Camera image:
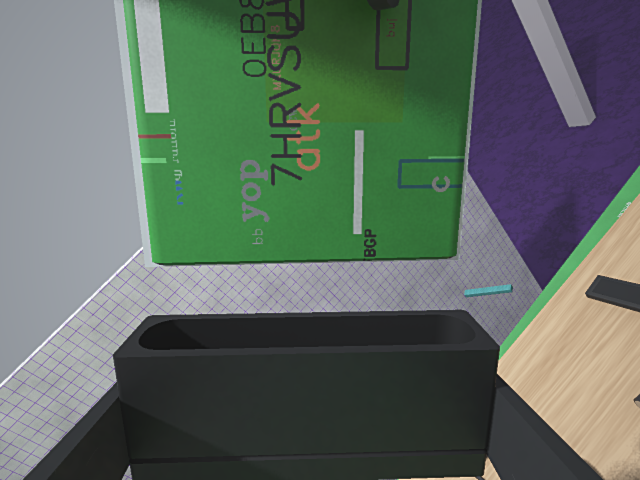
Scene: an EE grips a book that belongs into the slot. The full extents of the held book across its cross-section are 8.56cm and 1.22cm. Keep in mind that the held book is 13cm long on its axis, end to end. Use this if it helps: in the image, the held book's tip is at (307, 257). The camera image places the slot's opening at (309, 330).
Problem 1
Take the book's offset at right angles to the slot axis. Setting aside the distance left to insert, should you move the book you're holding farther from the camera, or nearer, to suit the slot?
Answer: Nearer

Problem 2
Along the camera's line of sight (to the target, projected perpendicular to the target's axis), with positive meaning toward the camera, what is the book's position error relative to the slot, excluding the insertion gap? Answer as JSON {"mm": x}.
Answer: {"mm": -8}

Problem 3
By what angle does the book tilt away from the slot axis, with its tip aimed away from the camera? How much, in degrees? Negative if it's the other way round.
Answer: -0.8

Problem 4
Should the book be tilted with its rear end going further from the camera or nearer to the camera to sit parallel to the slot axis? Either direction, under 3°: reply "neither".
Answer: neither

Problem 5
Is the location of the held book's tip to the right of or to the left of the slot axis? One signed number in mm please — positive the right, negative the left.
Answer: 0

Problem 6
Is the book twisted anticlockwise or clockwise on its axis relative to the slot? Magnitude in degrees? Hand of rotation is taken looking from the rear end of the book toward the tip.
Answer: anticlockwise, 1.8°
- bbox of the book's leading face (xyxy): [154, 250, 456, 266]
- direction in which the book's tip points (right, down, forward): [0.00, 0.97, 0.24]
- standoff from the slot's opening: 18 mm
